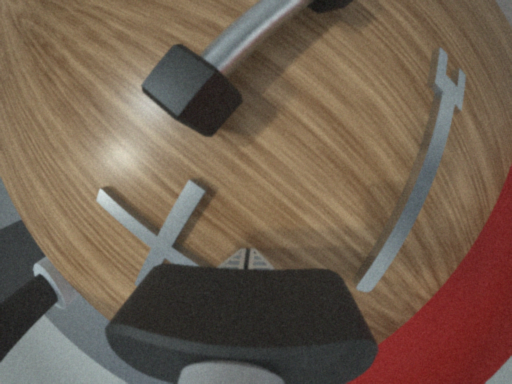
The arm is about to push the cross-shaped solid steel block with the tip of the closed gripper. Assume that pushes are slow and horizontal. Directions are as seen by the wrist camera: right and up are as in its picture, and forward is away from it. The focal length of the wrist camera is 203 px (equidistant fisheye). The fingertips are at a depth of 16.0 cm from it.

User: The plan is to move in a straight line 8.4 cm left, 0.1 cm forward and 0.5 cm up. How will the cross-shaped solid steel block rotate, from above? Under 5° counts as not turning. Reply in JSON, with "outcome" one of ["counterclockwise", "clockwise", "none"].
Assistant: {"outcome": "none"}

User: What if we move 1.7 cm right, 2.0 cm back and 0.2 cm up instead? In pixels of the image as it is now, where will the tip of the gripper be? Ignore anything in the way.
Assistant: (270, 260)

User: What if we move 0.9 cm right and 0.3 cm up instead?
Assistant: (258, 250)

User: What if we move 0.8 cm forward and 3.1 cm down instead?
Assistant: (249, 284)
